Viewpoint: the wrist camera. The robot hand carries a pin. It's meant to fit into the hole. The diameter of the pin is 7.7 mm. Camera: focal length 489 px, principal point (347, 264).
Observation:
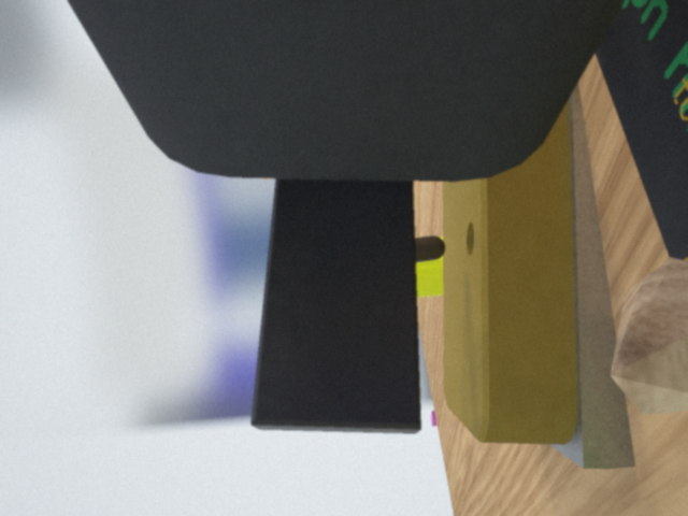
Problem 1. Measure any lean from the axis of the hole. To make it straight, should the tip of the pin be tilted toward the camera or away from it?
The tip should be tilted 11.8° toward the camera.
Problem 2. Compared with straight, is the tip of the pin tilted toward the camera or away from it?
The tip is tilted 11.8° away from the camera.
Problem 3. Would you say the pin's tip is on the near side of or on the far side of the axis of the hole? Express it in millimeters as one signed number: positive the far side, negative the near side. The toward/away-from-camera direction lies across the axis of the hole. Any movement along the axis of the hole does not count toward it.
5
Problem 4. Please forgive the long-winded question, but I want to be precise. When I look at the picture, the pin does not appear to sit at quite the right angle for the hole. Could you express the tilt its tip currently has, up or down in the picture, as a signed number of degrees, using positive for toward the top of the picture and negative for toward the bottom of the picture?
+7.5°
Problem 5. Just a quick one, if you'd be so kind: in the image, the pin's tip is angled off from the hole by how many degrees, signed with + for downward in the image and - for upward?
-7.5°
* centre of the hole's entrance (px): (470, 239)
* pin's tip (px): (444, 246)
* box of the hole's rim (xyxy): [466, 221, 474, 256]
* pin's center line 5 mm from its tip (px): (429, 248)
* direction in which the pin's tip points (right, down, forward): [0.98, -0.13, 0.16]
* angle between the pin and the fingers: 83.9 degrees
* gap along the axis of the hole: 7 mm
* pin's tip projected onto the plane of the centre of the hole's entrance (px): (466, 246)
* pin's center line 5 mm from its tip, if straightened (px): (428, 246)
